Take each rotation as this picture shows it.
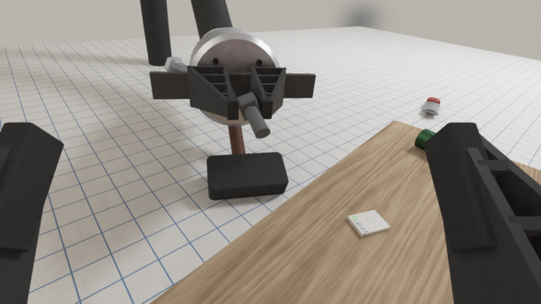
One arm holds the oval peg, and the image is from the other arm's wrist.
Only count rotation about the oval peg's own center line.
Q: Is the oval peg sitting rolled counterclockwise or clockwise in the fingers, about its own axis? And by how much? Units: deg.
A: Counterclockwise, 21°
